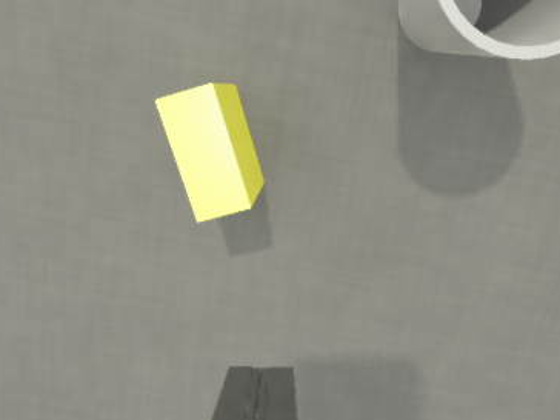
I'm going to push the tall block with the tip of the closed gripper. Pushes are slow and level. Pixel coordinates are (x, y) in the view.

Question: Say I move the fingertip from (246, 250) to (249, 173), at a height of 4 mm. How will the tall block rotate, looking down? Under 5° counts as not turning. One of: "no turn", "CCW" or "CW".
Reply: CCW
